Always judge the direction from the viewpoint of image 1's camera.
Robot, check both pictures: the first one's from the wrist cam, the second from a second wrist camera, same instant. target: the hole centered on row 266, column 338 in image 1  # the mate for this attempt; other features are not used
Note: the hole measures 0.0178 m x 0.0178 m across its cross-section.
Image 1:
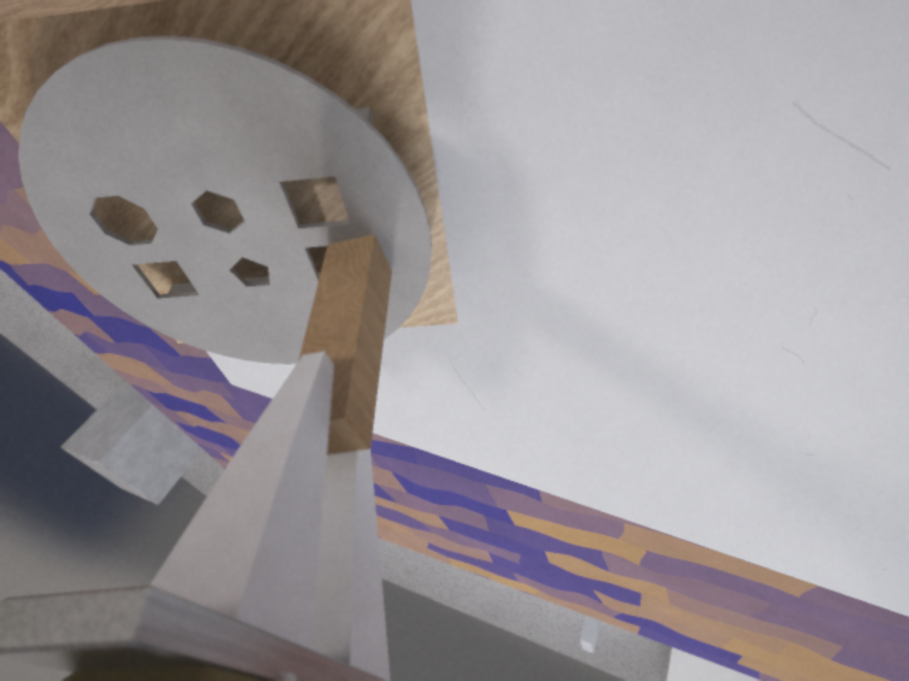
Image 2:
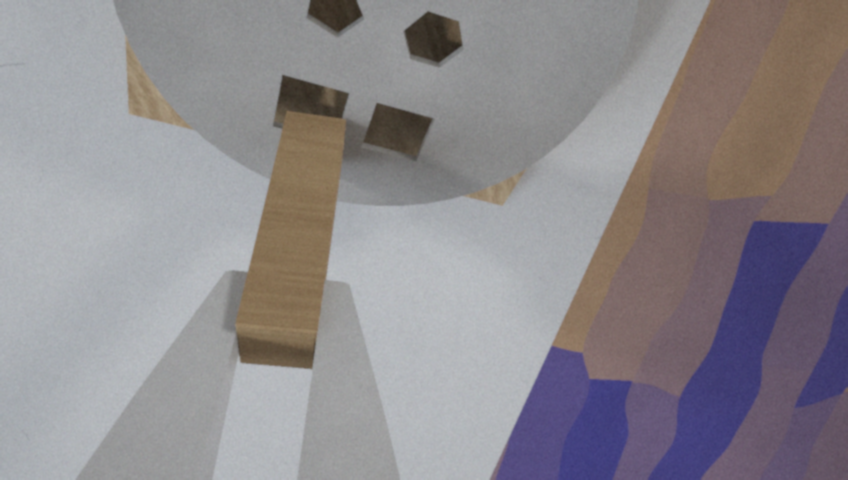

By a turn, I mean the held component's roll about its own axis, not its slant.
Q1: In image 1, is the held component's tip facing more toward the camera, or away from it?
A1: away
